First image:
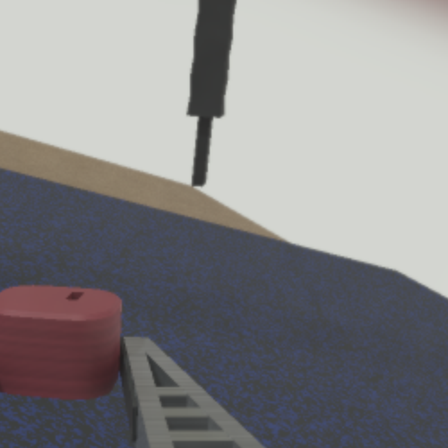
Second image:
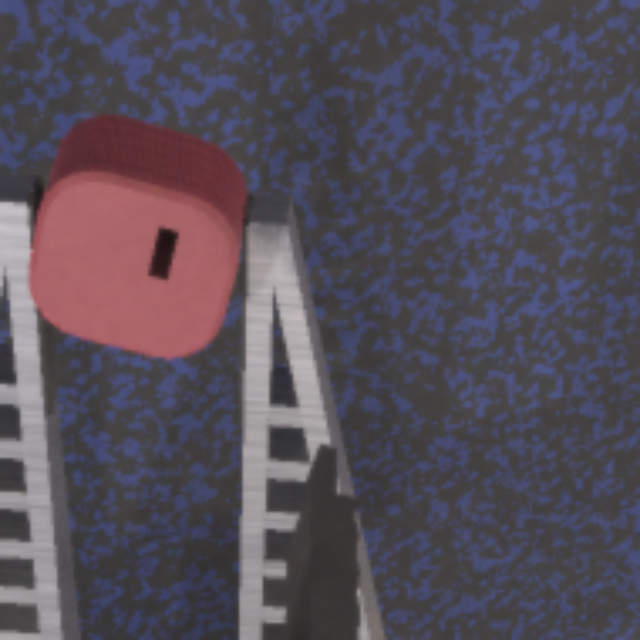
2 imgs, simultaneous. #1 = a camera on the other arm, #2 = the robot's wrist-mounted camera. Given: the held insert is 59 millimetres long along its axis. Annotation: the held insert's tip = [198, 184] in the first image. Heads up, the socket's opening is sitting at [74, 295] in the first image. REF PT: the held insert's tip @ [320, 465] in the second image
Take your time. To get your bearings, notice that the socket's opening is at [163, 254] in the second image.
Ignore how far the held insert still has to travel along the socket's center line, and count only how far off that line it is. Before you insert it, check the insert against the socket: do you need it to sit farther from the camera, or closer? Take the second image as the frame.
Closer
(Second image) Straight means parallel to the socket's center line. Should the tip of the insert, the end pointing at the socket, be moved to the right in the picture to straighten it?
Yes
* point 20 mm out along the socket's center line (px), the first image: [77, 192]
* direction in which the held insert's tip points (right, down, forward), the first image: [-0.05, 0.95, 0.31]
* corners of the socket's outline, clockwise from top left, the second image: [159, 226], [179, 232], [167, 280], [147, 275]
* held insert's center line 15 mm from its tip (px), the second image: [320, 546]
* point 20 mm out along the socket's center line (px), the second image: [146, 341]
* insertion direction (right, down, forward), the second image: [0.01, -0.70, 0.71]
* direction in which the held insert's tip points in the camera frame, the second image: [-0.02, -0.72, 0.70]
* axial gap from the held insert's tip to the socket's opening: 23 mm
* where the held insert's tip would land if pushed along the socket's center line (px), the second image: [326, 358]
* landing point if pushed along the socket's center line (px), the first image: [190, 314]
